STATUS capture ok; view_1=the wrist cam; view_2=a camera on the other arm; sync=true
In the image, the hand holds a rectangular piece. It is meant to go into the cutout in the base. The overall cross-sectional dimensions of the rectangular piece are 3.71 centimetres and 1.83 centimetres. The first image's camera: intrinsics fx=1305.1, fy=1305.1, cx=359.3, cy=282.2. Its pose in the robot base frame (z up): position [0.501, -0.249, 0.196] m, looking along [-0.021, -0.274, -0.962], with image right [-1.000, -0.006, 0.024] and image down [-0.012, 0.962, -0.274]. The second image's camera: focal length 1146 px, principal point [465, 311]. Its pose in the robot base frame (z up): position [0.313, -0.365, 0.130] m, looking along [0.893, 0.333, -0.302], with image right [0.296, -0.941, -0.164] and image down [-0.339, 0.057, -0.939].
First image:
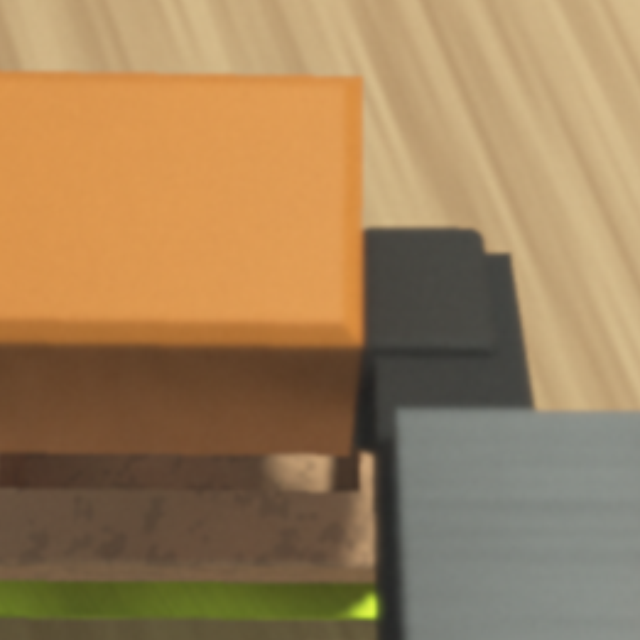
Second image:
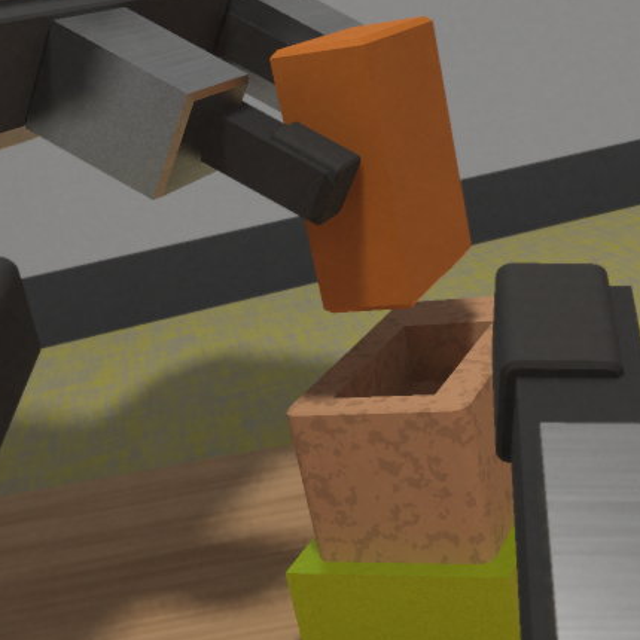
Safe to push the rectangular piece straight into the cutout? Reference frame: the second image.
Yes. It's lined up and straight, so push it straight in.

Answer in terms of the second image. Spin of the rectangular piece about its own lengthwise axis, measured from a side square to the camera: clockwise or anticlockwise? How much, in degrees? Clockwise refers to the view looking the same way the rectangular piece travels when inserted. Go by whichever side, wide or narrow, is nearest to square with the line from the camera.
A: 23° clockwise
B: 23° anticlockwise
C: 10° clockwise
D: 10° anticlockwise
A
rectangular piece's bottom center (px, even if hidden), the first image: [163, 364]
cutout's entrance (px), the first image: [182, 394]
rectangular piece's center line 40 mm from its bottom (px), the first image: [96, 243]
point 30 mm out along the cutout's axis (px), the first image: [147, 330]
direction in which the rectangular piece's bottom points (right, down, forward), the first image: [-0.02, 0.27, 0.96]
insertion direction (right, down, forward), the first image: [-0.02, 0.27, 0.96]
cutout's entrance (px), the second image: [417, 357]
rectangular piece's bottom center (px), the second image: [403, 281]
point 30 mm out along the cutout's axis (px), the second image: [391, 217]
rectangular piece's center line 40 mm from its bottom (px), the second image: [365, 83]
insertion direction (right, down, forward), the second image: [0.16, 0.94, 0.30]
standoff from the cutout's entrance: 16.5 mm
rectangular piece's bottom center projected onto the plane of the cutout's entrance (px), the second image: [417, 357]
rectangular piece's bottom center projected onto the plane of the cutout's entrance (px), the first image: [181, 395]
